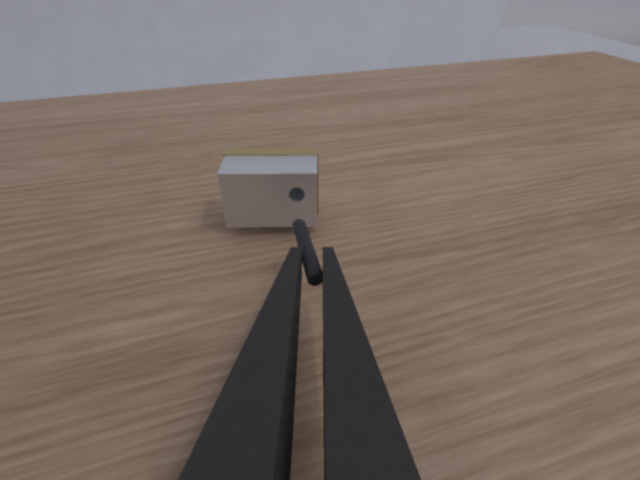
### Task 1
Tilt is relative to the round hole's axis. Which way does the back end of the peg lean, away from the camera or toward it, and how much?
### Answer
Toward the camera, 11 degrees.
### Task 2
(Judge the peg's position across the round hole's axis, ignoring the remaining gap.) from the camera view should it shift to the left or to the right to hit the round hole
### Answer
to the left
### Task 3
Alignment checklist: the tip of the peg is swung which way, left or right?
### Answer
left
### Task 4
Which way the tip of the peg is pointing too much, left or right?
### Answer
It points too much to the left.
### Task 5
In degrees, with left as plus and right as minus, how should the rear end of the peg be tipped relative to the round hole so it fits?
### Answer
+9°
